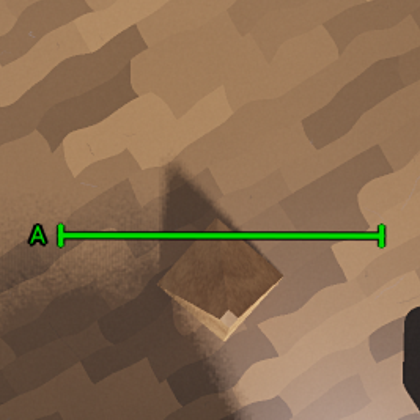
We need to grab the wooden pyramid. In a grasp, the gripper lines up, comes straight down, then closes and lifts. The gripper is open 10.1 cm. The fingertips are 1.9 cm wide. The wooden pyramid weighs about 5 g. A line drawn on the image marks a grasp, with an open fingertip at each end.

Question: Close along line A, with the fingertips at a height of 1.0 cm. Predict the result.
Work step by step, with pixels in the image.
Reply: Open fingertips: [60, 235] and [381, 236]
Way in: clear.
The fingers overlap it by 0.5 cm from their tips.
They meet a corner or a slope.
That's too steep for friction to hold.
Answer: It slips out as the fingers close.
